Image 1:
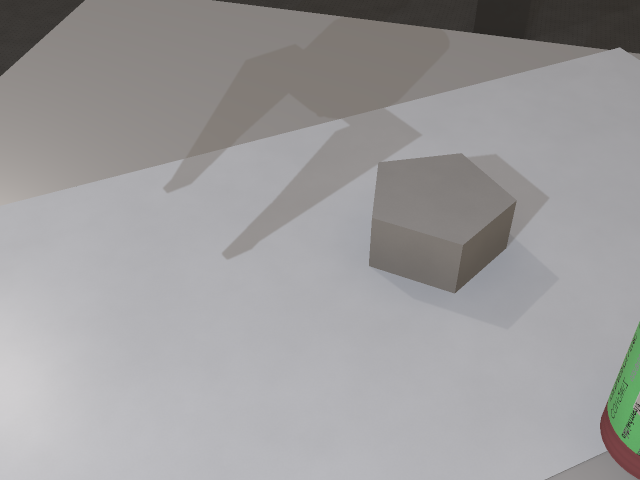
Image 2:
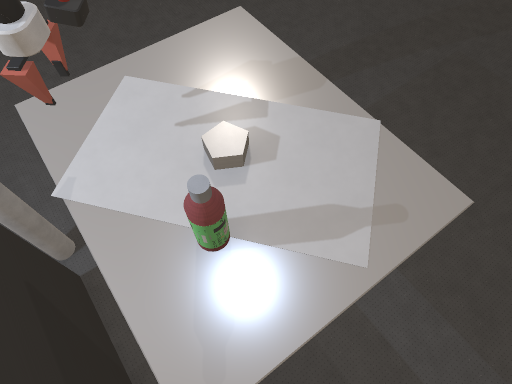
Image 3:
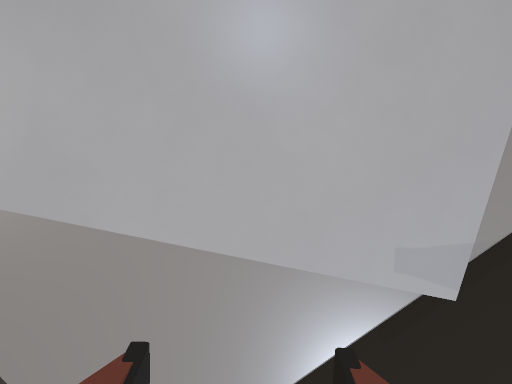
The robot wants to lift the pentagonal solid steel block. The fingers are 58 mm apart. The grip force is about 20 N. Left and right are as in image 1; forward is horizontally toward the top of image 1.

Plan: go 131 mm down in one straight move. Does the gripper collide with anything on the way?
Yes
